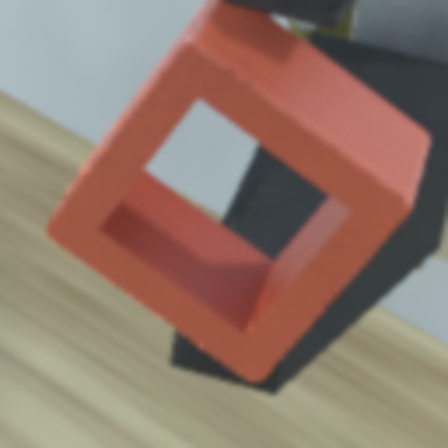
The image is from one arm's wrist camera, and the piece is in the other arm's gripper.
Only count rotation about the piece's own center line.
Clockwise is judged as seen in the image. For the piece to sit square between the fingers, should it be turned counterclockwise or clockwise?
counterclockwise
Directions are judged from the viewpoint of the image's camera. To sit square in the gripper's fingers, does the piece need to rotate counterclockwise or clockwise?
counterclockwise
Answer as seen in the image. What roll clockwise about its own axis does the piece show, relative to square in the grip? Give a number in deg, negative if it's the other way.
27
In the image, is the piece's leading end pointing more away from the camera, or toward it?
toward
